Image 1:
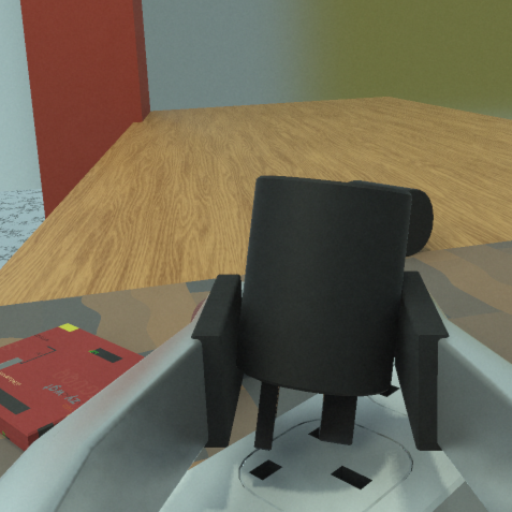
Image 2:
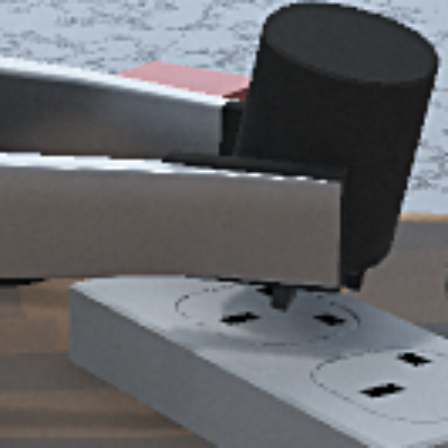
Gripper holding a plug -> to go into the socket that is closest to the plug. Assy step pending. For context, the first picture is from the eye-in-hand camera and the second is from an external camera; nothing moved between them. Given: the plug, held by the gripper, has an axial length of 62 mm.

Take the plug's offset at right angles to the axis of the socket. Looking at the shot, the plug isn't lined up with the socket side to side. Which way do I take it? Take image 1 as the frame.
Right
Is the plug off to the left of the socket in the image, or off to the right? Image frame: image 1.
It's off to the left.
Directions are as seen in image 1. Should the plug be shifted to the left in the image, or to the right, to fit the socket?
It should be shifted to the right.
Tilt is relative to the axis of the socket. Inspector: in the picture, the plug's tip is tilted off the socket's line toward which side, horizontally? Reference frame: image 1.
Left
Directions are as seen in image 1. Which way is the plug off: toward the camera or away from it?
Away from the camera, 4.5 mm.
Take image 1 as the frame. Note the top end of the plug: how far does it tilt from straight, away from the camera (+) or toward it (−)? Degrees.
13°
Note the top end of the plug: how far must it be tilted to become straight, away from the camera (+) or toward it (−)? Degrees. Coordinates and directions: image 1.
-13°
